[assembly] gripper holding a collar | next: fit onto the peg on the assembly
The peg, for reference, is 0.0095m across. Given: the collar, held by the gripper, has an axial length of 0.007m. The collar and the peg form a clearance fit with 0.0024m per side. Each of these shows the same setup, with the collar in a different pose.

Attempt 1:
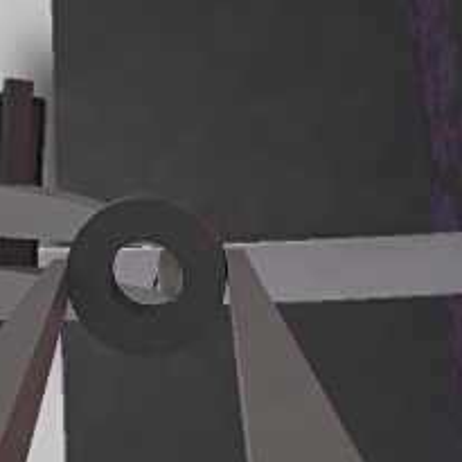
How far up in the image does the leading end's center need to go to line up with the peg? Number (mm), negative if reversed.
2
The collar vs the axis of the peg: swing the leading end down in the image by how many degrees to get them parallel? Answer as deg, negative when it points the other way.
21
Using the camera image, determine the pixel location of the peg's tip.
(181, 263)
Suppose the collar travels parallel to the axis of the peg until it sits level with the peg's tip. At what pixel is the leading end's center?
(149, 272)
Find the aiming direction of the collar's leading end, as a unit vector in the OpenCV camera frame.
[0.13, -0.13, 0.98]
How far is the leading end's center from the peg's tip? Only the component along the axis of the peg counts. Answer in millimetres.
Can't tell exactly from nearly end-on: about 2 to 18 mm. A look from the side would settle it.

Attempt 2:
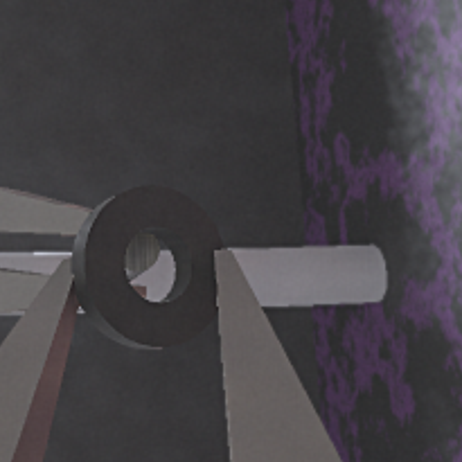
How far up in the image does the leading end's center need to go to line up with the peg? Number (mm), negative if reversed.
5
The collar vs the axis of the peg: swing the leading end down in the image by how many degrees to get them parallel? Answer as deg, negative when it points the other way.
-1
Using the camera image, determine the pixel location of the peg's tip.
(137, 248)
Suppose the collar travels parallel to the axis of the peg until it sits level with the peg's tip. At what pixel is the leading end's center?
(137, 272)
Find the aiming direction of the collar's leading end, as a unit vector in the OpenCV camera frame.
[-0.47, 0.25, 0.85]
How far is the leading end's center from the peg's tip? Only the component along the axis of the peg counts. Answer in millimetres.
Can't tell exactly from nearly end-on: about 3 to 19 mm. A look from the side would settle it.

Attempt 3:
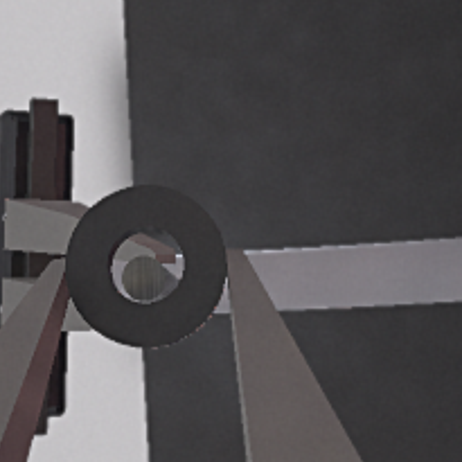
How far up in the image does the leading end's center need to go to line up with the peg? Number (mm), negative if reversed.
-1
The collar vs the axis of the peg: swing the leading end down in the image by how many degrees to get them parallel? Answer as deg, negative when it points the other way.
0
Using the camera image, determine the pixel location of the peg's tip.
(143, 278)
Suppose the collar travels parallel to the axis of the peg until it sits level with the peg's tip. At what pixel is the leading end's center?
(156, 274)
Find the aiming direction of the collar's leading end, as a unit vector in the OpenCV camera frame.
[0.07, 0.25, 0.97]
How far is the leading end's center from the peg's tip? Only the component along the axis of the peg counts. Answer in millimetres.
Can't tell exactly from nearly end-on: about 8 to 25 mm. A look from the side would settle it.

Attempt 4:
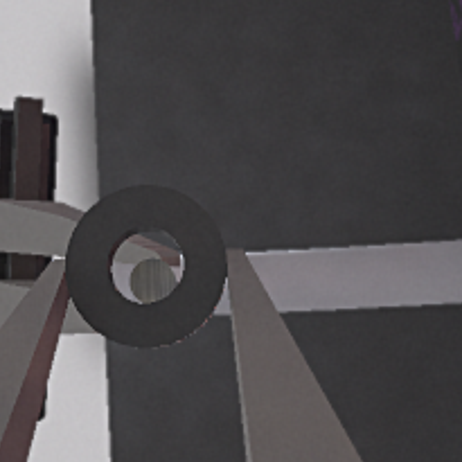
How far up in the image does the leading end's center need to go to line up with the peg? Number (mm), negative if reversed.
-2
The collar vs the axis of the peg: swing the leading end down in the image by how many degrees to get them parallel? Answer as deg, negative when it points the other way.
0
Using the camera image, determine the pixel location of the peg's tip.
(152, 281)
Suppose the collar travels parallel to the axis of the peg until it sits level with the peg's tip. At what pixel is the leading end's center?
(152, 273)
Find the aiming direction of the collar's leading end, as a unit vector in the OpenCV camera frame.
[0.07, 0.25, 0.97]
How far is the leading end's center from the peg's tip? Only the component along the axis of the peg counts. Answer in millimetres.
Can't tell exactly from nearly end-on: about 6 to 23 mm. A look from the side would settle it.

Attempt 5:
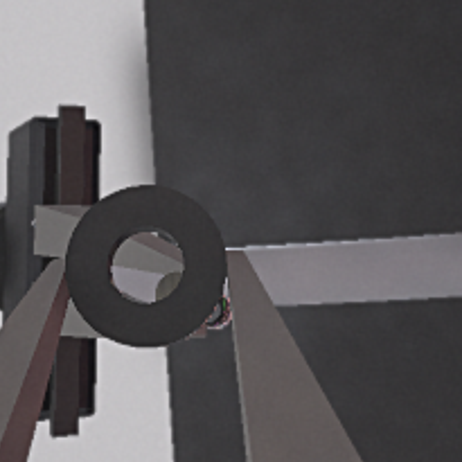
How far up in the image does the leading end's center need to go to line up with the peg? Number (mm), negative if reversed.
-4
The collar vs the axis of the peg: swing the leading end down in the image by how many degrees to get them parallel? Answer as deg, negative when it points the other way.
-1
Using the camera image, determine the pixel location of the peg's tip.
(176, 294)
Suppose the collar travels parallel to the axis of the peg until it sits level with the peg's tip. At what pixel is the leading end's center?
(162, 275)
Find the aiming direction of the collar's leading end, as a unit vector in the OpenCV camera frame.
[0.07, 0.25, 0.97]
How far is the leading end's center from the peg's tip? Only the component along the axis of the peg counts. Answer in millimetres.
Can't tell exactly from nearly end-on: about 13 to 31 mm. A look from the side would settle it.

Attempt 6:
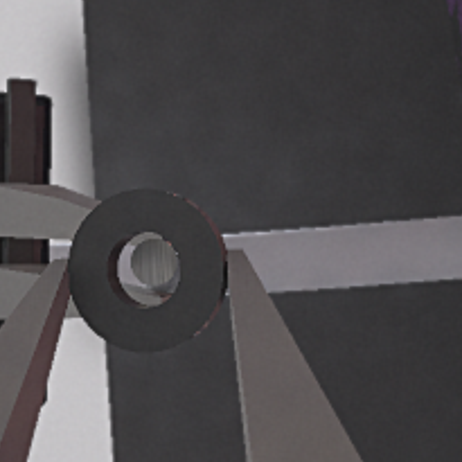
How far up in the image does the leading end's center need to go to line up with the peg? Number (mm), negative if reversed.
2
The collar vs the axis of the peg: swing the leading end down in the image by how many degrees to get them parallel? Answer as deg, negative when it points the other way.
7
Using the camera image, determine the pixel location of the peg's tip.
(153, 261)
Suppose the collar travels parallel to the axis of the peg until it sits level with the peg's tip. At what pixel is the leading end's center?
(154, 270)
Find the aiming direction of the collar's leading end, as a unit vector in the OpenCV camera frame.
[0.26, 0.11, 0.96]
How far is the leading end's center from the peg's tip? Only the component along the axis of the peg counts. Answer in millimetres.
Can't tell exactly from nearly end-on: about 0 to 17 mm. A look from the side would settle it.
